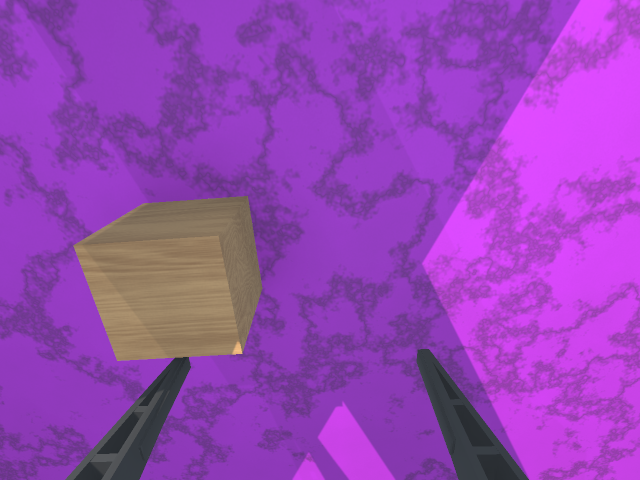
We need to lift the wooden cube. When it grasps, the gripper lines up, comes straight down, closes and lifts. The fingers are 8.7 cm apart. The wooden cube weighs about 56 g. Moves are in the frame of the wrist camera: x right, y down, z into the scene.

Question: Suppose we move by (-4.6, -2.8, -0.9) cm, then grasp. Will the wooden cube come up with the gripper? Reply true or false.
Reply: true
